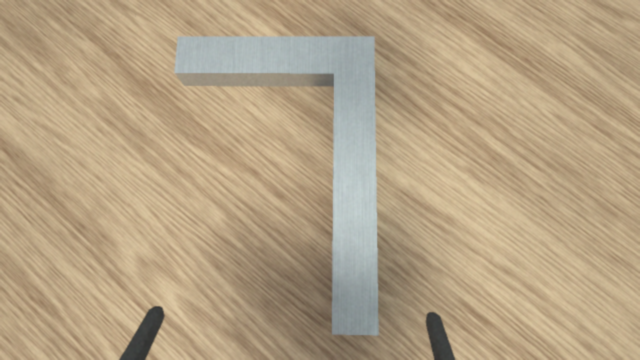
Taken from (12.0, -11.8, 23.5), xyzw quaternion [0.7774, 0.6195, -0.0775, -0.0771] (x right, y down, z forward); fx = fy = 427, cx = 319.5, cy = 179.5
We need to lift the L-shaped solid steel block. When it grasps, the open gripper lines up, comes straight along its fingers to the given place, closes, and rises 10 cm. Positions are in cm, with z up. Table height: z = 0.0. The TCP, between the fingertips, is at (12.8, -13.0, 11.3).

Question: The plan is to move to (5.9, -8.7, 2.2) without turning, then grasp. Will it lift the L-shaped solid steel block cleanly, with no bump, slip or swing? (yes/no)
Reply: no

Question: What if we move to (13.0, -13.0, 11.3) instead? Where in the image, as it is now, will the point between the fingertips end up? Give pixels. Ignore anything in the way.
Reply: (294, 322)

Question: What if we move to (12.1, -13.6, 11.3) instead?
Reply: (266, 294)
